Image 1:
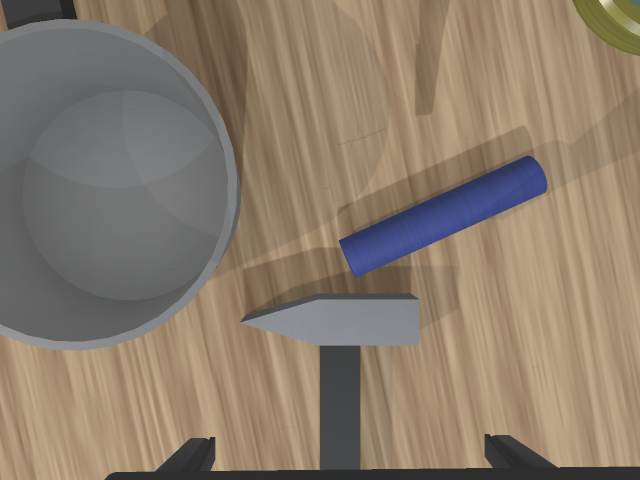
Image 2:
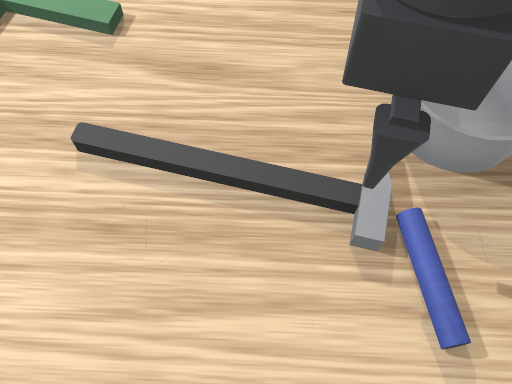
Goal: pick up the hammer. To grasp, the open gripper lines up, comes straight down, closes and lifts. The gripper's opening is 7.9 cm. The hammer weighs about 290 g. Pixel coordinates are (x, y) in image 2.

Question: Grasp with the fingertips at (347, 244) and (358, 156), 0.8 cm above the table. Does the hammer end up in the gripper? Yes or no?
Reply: Yes
